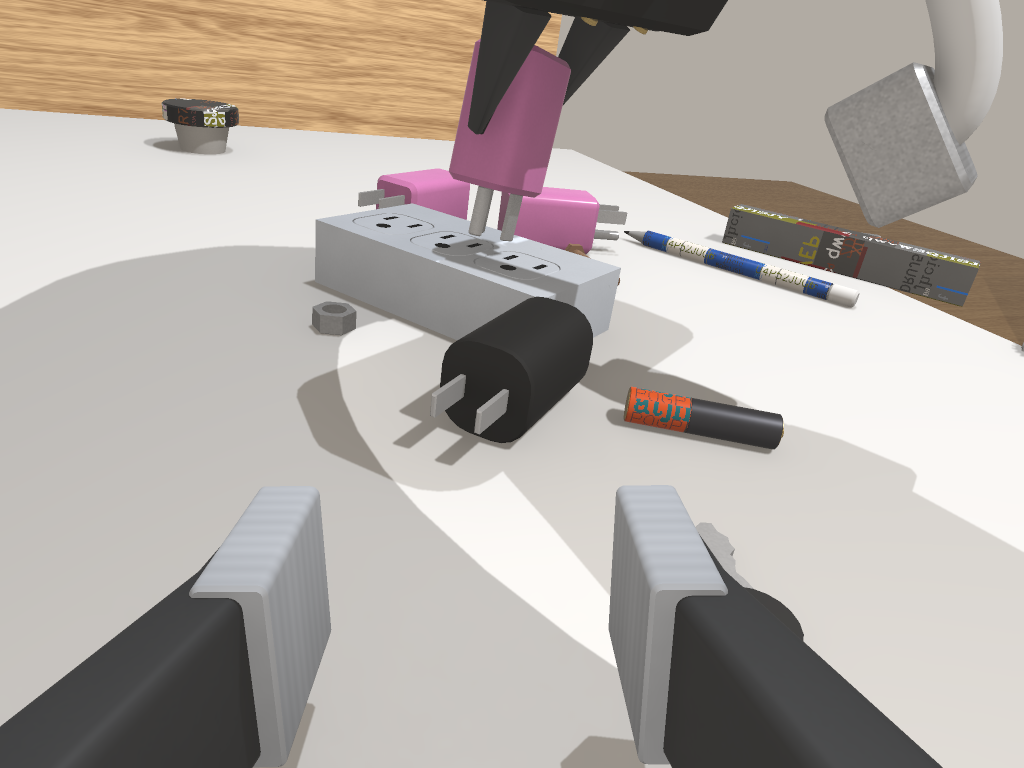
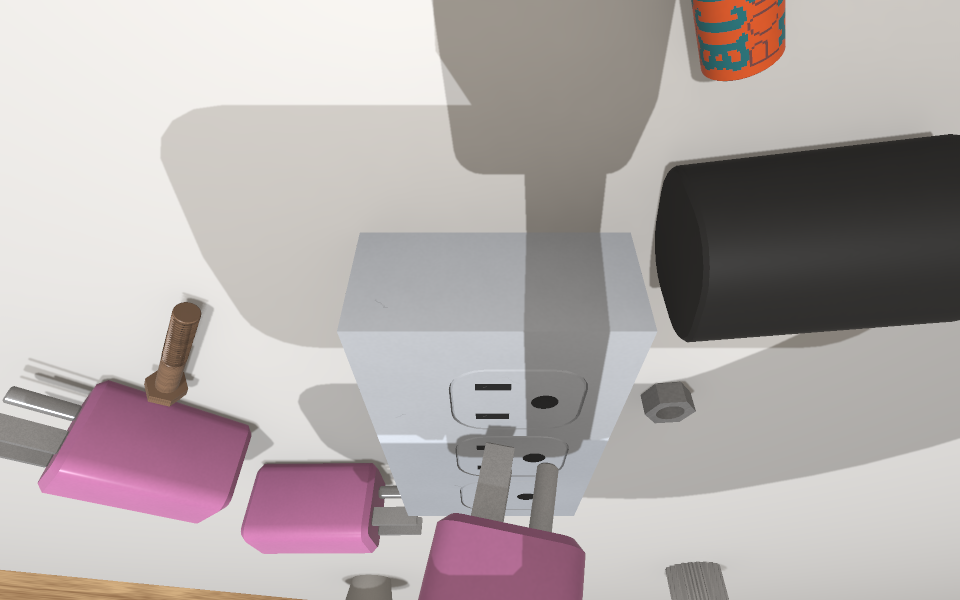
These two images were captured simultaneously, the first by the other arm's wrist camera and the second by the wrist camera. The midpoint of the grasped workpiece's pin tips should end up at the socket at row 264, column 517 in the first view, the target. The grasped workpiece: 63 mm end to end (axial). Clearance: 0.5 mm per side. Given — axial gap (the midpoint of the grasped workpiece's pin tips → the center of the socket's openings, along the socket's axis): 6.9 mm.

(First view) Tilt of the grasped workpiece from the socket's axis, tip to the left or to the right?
left

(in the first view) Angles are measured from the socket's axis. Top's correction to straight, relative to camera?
10° toward the camera.

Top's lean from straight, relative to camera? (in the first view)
10° away from the camera.

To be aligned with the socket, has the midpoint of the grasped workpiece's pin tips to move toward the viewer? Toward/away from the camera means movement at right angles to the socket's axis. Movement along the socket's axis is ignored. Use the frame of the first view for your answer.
yes
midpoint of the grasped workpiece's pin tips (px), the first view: [483, 235]
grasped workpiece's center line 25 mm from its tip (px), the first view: [499, 164]
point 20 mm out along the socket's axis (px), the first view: [525, 208]
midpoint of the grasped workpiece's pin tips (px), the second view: [522, 461]
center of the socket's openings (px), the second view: [516, 402]
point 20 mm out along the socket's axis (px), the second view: [521, 498]
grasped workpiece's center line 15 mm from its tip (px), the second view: [511, 529]
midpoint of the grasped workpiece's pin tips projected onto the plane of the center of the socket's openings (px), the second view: [520, 432]
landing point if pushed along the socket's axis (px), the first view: [481, 254]
